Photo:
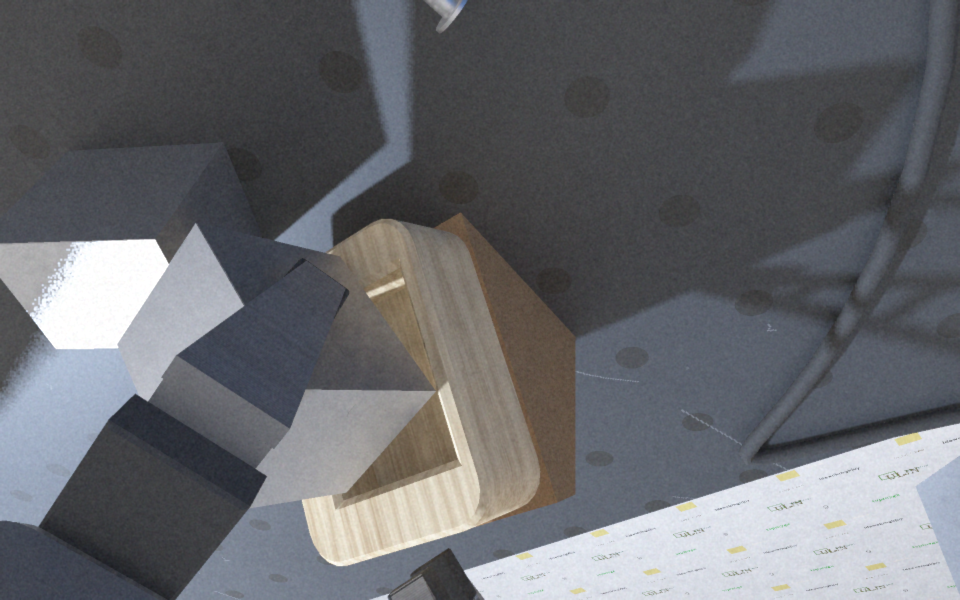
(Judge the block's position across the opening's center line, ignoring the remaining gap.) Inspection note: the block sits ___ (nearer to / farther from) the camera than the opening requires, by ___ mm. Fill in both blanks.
Farther from, 3.2 mm
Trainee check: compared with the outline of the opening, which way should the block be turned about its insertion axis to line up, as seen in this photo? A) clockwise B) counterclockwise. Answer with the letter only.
A
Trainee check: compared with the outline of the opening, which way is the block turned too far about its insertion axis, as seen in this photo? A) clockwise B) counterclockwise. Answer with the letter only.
B
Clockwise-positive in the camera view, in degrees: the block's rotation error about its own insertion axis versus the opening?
-23°
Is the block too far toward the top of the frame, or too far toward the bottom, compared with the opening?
Too far toward the top
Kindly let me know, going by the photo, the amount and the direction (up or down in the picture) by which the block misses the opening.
Up, 4.9 mm
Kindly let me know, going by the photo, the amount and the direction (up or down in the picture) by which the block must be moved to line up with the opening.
Down, 4.9 mm
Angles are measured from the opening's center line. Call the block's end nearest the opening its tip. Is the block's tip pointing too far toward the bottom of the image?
Yes
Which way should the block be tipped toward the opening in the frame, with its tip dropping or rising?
rising
